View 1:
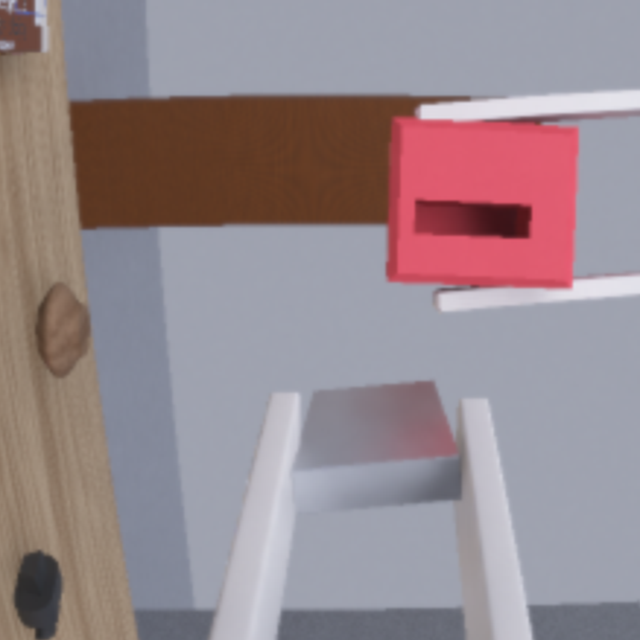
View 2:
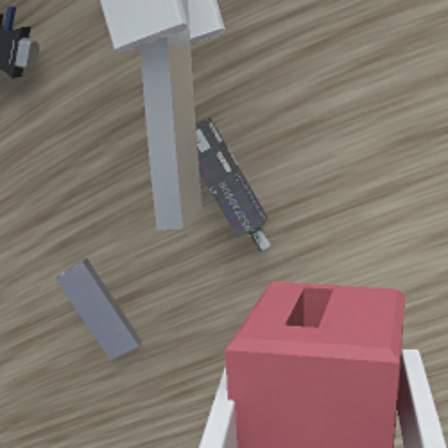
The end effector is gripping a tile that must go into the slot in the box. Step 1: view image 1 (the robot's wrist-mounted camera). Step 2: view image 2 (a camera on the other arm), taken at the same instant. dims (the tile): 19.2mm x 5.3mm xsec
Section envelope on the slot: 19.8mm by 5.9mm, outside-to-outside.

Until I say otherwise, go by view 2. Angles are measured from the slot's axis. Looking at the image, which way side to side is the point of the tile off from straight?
Right

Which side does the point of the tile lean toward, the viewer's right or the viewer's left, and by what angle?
The viewer's right, 2°

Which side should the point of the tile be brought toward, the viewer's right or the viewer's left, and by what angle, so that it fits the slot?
The viewer's left, 2°

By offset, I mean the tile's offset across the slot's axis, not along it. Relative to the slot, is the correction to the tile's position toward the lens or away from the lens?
Toward the lens

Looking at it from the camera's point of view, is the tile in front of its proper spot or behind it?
behind

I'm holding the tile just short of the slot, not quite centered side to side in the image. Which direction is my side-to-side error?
Leftward.
